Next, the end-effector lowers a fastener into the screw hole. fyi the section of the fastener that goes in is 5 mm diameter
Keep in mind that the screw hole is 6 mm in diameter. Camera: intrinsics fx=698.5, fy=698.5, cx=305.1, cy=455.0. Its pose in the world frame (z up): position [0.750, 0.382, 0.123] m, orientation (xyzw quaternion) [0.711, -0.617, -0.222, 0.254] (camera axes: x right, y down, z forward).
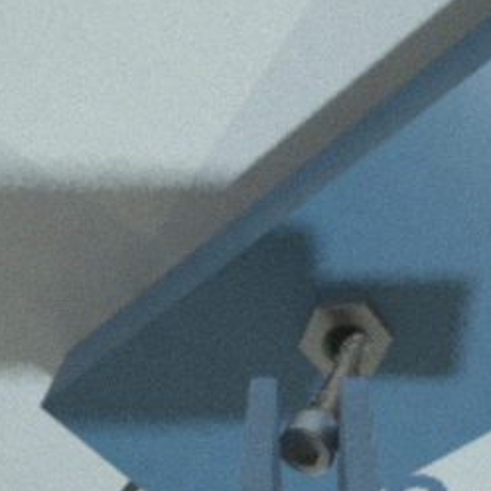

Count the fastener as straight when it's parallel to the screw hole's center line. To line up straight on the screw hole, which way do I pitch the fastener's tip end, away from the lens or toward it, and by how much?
Toward the lens, 3°
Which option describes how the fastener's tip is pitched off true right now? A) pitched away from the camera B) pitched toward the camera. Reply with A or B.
A
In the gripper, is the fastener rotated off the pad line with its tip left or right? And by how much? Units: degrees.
18° right
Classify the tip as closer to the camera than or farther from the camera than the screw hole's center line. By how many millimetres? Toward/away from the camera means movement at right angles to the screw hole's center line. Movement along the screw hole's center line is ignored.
0.3 mm farther
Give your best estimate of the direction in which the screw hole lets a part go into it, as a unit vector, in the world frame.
[0.00, 0.00, -1.00]
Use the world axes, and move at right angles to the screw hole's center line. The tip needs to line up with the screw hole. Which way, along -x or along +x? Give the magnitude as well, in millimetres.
0.3 mm -x
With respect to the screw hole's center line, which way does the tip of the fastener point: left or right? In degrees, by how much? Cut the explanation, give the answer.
17° right
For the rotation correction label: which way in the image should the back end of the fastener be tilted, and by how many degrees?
Right, 17°
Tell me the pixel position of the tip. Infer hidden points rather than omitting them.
[359, 346]
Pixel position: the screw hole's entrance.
[346, 344]
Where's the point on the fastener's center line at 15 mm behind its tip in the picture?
[334, 396]
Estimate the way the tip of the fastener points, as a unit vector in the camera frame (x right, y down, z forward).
[0.31, -0.60, 0.74]
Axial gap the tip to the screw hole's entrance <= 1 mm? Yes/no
yes
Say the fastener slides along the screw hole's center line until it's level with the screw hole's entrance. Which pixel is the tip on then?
[359, 344]
